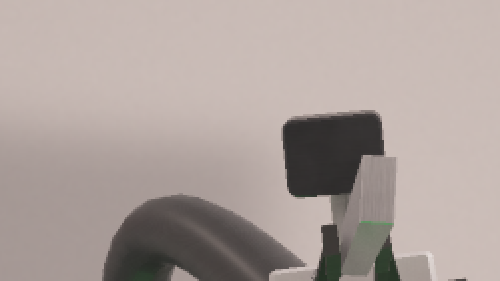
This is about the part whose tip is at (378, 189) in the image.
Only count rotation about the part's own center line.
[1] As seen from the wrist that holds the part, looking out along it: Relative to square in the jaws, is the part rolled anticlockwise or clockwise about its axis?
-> anticlockwise

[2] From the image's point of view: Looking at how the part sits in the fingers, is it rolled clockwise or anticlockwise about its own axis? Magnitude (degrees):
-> 11° clockwise

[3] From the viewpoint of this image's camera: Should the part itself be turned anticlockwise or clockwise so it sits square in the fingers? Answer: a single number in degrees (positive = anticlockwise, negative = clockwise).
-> 11

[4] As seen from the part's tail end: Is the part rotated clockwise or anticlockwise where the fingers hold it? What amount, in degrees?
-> 11° anticlockwise
